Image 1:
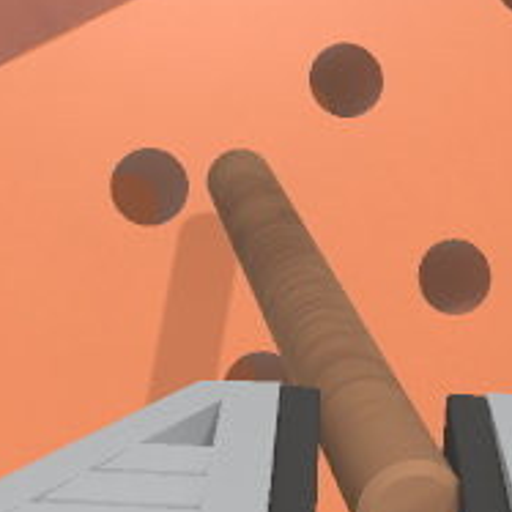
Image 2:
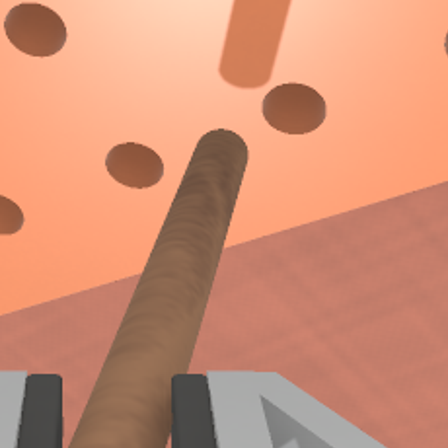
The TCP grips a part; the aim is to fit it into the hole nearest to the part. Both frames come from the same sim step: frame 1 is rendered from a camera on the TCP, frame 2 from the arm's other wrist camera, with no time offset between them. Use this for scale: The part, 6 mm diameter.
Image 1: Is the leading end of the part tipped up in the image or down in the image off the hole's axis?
up
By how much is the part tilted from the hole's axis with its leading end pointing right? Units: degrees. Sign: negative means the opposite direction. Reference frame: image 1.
1
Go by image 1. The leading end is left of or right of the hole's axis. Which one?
right
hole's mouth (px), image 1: (149, 186)
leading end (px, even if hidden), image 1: (238, 178)
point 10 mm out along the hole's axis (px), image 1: (161, 177)
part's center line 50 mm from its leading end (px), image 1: (347, 389)
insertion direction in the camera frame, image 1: [-0.22, 0.14, 0.97]
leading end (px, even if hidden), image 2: (222, 152)
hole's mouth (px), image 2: (294, 109)
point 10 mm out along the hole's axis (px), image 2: (285, 164)
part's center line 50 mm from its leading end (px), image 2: (144, 373)
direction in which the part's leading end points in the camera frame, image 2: [0.20, -0.35, 0.91]
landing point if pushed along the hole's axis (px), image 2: (232, 104)
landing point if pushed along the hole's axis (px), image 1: (223, 187)
